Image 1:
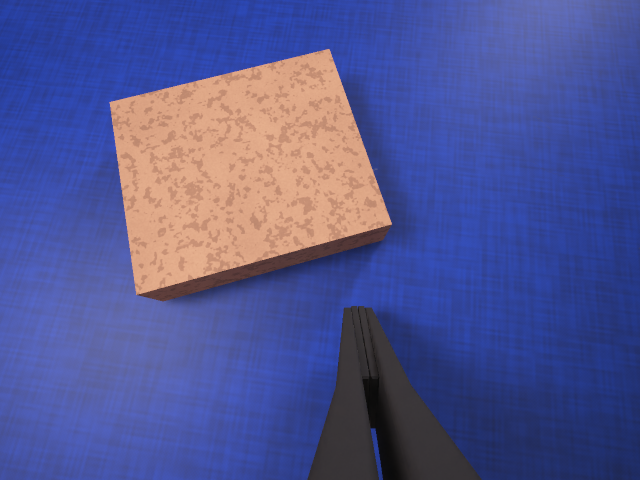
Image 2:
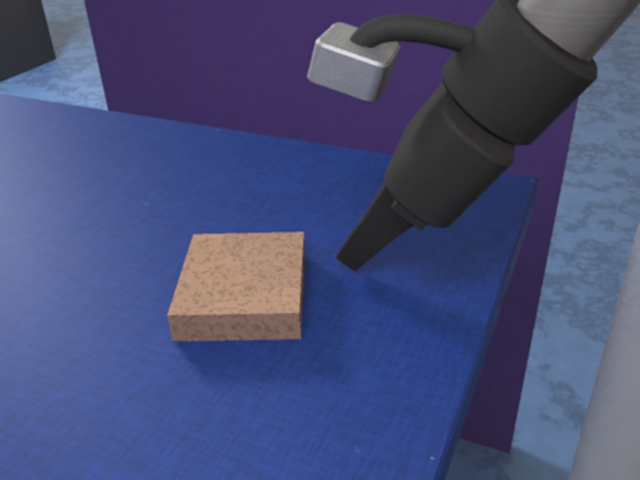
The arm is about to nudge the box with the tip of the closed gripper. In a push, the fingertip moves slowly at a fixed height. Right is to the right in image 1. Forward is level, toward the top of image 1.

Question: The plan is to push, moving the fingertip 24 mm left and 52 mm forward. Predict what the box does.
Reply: It slides, and turns counterclockwise by about 10° (seen from above).

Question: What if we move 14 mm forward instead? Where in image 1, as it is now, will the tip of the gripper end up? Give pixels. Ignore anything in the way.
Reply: (356, 289)
